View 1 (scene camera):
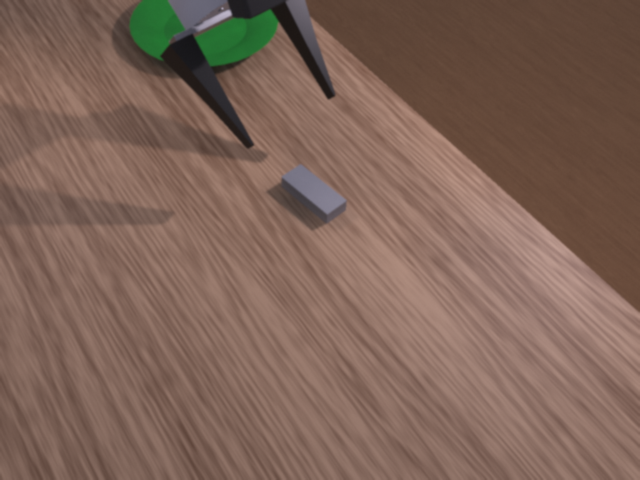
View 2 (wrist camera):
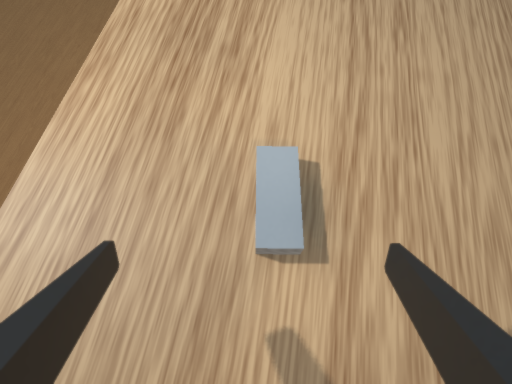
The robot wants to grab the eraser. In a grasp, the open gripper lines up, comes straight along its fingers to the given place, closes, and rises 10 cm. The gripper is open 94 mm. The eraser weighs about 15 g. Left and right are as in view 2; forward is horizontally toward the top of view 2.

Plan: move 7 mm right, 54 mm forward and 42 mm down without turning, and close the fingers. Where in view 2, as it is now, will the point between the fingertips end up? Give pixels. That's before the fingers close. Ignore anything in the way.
(266, 174)

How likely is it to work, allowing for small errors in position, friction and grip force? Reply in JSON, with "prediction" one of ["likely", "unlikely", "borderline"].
{"prediction": "borderline"}

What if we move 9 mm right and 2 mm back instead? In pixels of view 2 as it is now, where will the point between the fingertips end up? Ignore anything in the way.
(277, 259)

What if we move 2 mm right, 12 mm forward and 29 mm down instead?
(257, 242)

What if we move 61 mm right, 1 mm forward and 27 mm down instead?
(391, 266)
